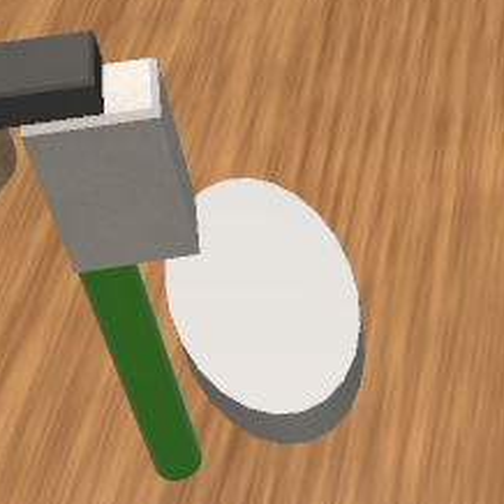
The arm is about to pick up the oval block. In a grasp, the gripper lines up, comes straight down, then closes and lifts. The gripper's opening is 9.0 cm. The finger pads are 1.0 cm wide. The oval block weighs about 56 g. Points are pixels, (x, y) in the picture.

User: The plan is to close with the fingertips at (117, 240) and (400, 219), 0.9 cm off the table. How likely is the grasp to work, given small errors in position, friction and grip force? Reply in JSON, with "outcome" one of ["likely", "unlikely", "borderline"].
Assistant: {"outcome": "borderline"}
